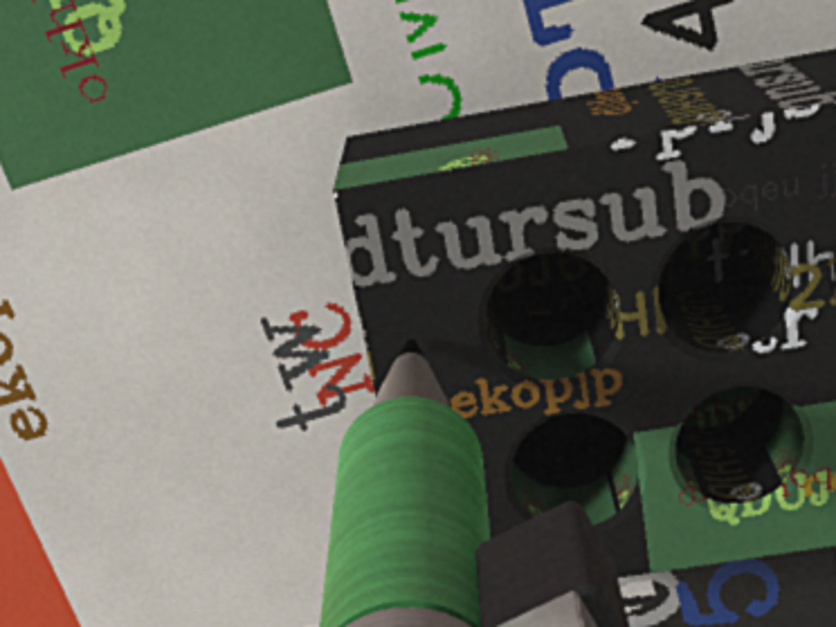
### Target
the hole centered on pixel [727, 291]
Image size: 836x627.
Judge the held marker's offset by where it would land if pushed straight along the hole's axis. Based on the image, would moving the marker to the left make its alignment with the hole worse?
Yes
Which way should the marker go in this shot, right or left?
It should go right.
